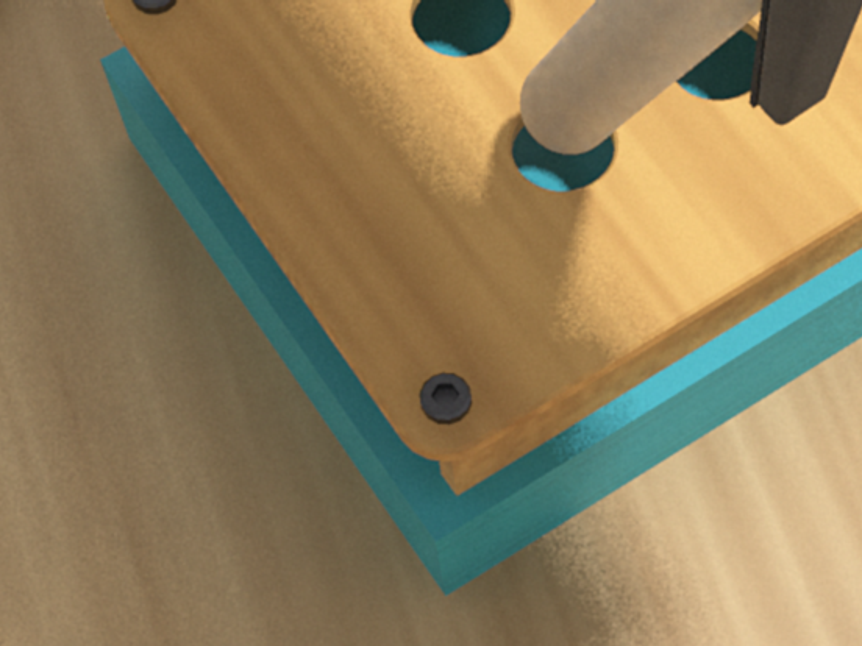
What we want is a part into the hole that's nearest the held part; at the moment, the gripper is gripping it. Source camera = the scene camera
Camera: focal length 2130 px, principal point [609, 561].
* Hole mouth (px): [562, 143]
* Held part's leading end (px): [567, 104]
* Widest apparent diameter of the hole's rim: 105 px
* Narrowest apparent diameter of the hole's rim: 90 px
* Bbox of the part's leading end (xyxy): [519, 55, 615, 153]
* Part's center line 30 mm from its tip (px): [650, 27]
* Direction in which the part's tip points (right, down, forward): [-0.26, 0.02, 0.97]

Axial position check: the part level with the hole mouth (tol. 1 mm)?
No
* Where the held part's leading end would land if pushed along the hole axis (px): [568, 149]

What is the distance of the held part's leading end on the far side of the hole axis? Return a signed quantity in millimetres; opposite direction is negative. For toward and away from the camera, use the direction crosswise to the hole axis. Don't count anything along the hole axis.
-1

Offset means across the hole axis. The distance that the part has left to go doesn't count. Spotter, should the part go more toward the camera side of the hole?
No

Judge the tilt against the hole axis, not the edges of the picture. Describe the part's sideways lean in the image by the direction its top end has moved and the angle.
Right, 13.9°

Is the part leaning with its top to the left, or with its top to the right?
Top to the right

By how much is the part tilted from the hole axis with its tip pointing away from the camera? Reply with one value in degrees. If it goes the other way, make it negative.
20.3

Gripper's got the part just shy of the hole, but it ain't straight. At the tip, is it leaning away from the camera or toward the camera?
Away
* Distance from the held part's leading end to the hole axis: 1 mm
